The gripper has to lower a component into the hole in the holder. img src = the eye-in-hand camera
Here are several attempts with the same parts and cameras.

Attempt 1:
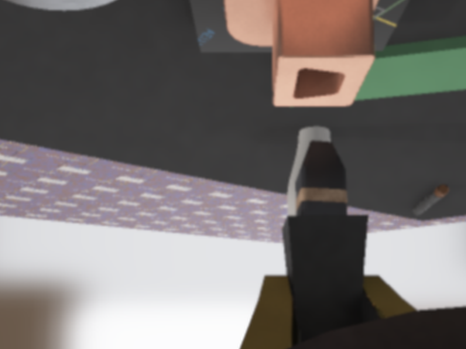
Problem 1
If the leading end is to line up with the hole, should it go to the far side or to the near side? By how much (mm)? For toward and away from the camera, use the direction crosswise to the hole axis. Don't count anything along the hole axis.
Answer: 0.0 mm

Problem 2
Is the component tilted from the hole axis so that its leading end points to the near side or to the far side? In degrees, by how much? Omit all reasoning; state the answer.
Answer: 0°

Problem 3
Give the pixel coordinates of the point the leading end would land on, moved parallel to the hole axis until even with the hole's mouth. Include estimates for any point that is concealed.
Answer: (318, 84)

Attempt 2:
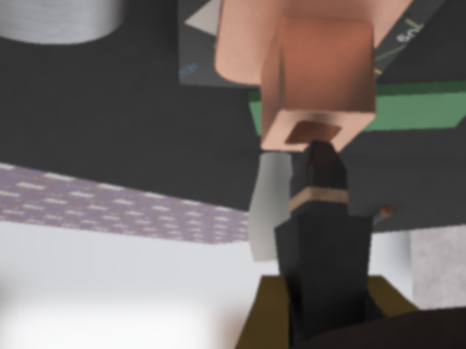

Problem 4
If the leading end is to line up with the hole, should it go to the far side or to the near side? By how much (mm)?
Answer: 2.2 mm to the near side

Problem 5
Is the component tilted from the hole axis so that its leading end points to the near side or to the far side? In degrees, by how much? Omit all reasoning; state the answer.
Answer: 0°

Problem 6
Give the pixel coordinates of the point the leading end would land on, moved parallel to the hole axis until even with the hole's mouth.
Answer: (318, 136)

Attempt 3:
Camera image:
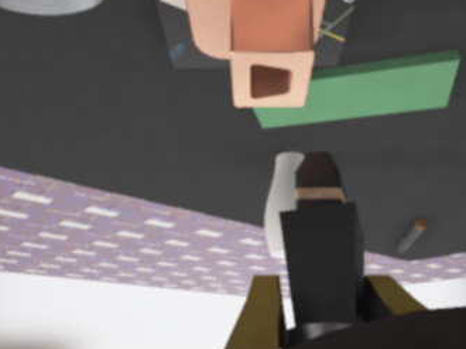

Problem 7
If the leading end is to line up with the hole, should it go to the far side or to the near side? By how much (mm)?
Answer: 1.0 mm to the far side

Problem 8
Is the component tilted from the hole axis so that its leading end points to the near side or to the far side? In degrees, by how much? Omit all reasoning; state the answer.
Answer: 8° to the far side

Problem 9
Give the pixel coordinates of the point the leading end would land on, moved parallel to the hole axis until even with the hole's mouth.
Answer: (317, 77)

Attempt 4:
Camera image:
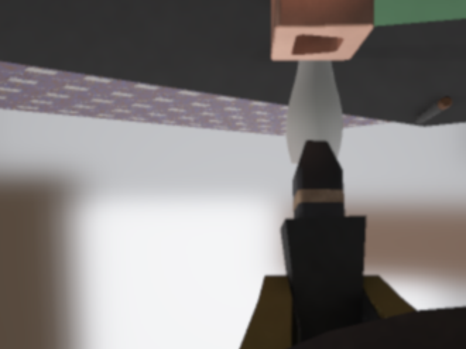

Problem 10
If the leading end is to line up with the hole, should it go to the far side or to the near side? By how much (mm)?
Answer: 5.1 mm to the far side

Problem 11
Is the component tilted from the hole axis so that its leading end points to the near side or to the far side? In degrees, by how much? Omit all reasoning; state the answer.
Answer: 10° to the far side

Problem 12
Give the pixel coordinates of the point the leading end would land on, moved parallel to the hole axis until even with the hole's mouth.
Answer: (316, 40)

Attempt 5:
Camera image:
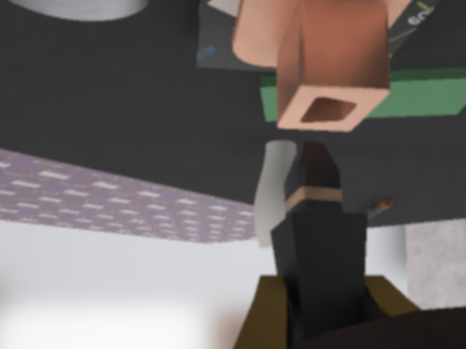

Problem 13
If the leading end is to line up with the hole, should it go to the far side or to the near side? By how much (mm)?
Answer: 3.1 mm to the far side

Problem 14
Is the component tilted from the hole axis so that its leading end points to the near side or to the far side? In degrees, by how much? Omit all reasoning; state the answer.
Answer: 2° to the far side

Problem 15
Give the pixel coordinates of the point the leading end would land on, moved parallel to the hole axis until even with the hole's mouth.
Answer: (310, 108)
